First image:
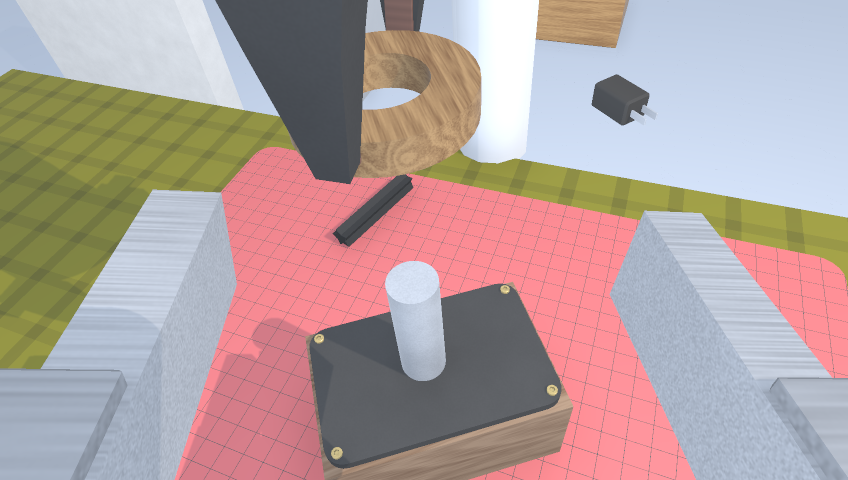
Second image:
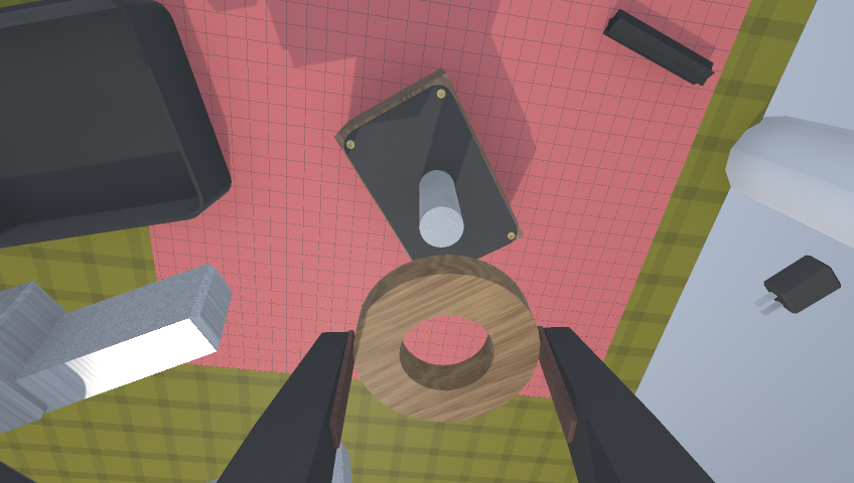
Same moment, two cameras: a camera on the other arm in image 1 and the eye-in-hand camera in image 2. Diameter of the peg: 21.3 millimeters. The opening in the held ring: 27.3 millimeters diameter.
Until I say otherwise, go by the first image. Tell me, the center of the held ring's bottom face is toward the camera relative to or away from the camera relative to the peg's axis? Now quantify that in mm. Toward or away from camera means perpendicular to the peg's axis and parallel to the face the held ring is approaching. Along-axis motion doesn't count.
2.8 mm toward
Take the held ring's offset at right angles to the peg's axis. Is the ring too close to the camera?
Yes.
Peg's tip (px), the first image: [412, 281]
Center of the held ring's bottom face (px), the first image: [384, 114]
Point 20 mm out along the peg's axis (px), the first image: [407, 248]
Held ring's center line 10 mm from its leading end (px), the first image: [379, 83]
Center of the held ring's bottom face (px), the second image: [444, 330]
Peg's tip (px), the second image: [441, 227]
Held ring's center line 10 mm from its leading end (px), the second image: [446, 352]
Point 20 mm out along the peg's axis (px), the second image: [443, 245]
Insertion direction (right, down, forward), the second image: [-0.02, -0.43, 0.90]
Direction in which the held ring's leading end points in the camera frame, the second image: [-0.02, -0.43, 0.90]
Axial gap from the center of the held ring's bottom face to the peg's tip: 80.1 mm
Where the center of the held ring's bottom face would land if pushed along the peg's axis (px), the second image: [435, 228]
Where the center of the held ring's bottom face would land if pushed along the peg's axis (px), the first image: [410, 287]
